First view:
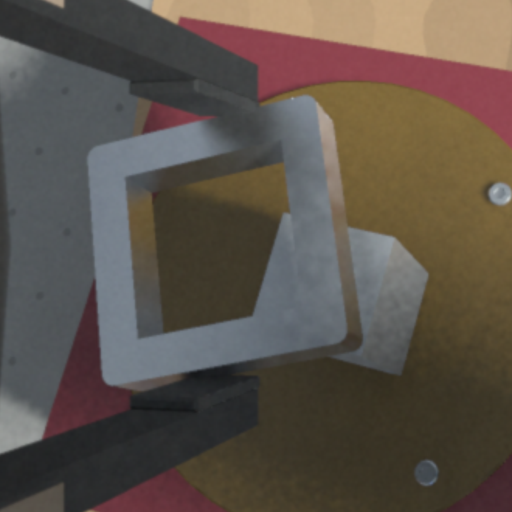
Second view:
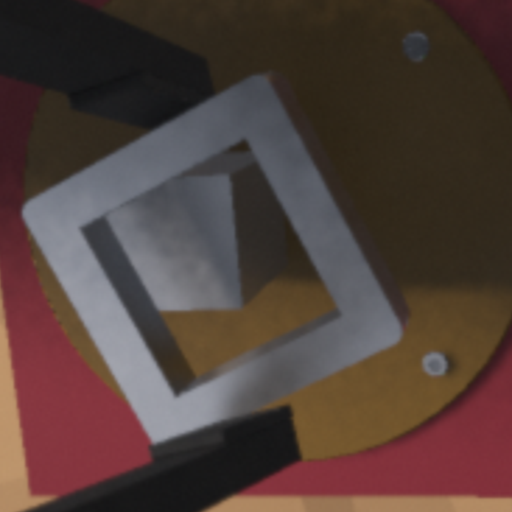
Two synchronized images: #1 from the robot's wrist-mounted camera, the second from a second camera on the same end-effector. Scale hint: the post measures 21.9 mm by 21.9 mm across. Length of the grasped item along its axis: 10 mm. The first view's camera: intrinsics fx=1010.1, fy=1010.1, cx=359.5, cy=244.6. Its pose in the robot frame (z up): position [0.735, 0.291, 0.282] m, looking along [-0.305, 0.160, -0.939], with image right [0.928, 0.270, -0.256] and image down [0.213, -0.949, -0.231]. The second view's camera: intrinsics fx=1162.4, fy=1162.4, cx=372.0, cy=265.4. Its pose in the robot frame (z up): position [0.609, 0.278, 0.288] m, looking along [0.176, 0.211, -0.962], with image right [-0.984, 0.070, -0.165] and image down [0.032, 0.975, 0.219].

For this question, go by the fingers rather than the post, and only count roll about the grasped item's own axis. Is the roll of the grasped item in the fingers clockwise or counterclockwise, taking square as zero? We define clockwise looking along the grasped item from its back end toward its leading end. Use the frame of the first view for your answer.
counterclockwise
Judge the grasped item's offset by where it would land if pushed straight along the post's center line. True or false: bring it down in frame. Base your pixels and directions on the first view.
True
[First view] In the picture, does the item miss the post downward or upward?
It misses upward in the picture.
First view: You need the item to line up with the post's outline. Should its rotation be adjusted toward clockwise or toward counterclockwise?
It should be adjusted toward clockwise.
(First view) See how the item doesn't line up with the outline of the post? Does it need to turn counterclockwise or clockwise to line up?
clockwise
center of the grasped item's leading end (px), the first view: (232, 252)
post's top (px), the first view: (321, 282)
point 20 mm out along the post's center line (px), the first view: (285, 258)
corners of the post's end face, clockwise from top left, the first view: (283, 212), (394, 237), (361, 356), (249, 326)
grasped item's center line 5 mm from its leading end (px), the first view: (221, 245)
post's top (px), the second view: (170, 244)
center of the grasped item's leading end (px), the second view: (228, 256)
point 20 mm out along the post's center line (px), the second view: (125, 272)
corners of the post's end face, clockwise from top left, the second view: (99, 181), (229, 174), (242, 308), (115, 311)
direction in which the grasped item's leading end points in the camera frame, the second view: [0.16, -0.22, 0.96]
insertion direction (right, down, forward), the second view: [0.16, -0.22, 0.96]
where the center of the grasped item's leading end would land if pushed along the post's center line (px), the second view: (249, 241)
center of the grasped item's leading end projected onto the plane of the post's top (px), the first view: (256, 266)
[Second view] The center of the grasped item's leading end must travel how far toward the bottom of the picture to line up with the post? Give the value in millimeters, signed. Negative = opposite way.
1
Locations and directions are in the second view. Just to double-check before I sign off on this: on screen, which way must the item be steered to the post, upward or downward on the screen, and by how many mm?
Downward, 1 mm
